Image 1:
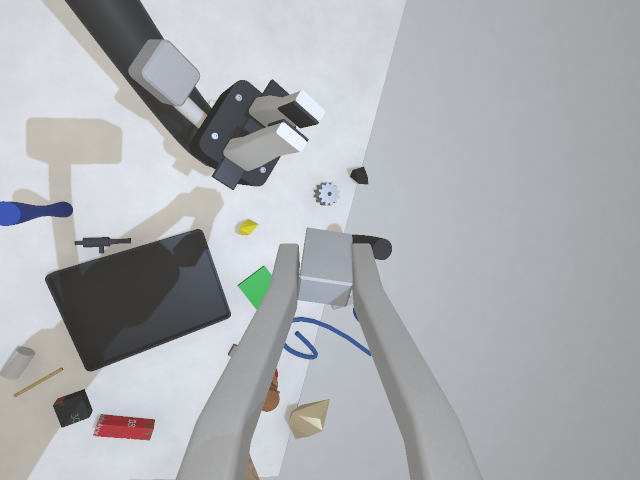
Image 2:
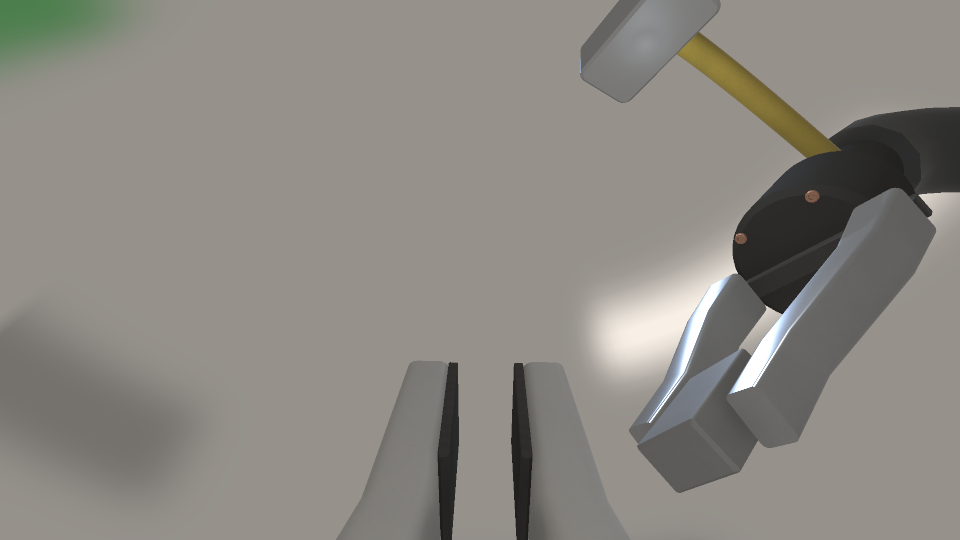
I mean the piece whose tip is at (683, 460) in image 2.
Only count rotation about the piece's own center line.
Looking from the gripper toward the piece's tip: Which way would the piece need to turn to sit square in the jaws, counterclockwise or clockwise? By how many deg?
Counterclockwise, 8°
